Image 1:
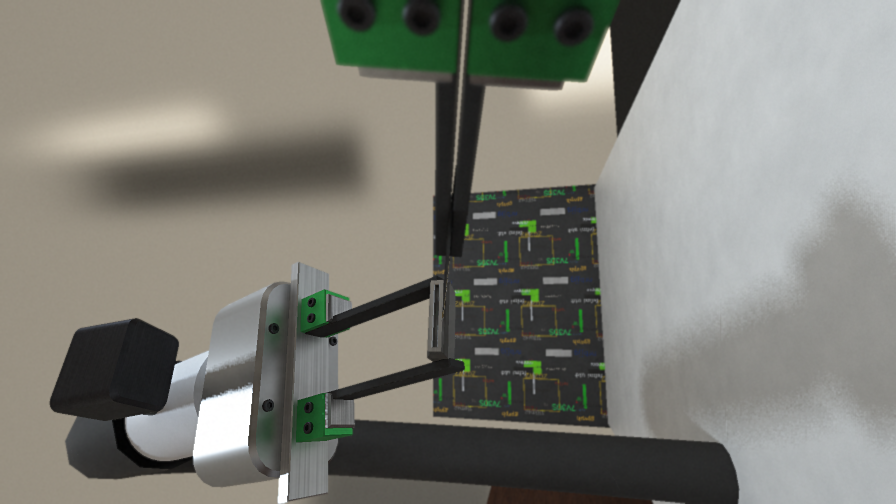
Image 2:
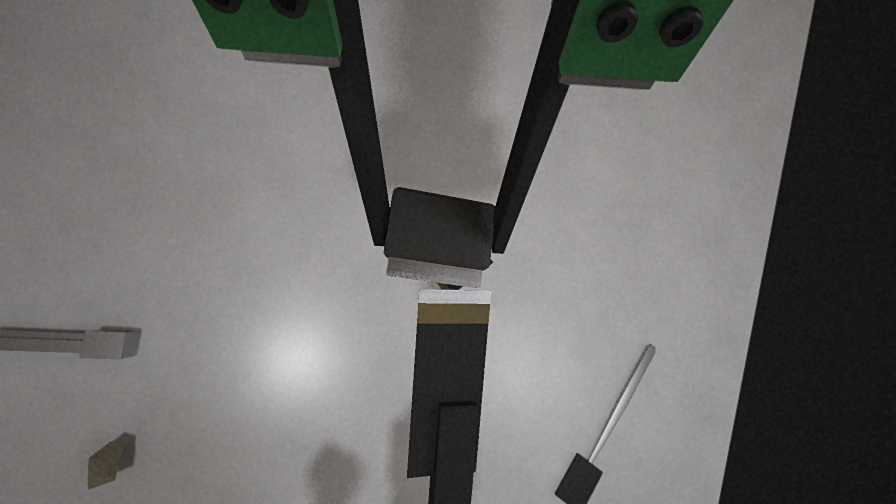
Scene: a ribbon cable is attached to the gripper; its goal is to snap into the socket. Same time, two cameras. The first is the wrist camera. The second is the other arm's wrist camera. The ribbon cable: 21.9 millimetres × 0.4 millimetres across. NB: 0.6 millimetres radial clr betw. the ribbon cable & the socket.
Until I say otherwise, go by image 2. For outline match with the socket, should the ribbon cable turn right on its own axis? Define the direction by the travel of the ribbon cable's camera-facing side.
No

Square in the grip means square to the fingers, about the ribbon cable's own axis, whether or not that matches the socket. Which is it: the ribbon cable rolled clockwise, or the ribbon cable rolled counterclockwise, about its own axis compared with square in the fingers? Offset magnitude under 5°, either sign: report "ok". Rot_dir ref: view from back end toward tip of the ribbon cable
ok

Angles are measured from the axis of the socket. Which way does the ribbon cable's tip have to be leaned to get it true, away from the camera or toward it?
Away

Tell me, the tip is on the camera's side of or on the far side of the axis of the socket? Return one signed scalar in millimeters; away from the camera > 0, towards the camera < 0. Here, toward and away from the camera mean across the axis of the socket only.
5

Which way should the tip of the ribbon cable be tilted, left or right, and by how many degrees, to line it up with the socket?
Right, 3 degrees

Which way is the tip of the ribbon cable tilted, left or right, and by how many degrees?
Left, 3 degrees

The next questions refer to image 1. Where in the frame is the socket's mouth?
(435, 314)

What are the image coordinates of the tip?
(445, 292)

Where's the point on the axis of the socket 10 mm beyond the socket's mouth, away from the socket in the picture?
(430, 307)

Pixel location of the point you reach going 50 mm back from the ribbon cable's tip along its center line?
(450, 218)

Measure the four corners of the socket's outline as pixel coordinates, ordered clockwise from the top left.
(434, 284), (439, 284), (436, 346), (432, 346)

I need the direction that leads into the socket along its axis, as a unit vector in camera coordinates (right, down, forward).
[0.15, 0.38, 0.91]

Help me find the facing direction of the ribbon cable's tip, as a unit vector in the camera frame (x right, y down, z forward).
[-0.03, 0.47, 0.88]

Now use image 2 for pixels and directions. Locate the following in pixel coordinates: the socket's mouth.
(433, 281)

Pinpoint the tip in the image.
(456, 289)

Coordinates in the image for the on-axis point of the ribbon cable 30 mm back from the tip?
(448, 388)

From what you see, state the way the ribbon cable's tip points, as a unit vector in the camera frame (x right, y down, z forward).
[0.07, -0.99, -0.10]

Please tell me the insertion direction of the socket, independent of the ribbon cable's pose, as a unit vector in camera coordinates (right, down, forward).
[0.13, -0.99, 0.10]

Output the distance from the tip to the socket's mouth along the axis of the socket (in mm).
1 mm

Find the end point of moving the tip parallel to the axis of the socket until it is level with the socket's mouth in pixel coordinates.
(456, 285)

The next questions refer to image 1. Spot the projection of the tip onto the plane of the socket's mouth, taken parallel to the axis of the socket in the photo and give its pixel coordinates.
(446, 293)

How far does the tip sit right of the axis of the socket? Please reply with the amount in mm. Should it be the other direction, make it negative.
4

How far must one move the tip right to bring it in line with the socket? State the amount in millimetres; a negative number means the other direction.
-4

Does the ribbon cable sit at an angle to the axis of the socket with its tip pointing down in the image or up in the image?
Down

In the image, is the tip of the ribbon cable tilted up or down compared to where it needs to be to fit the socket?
down
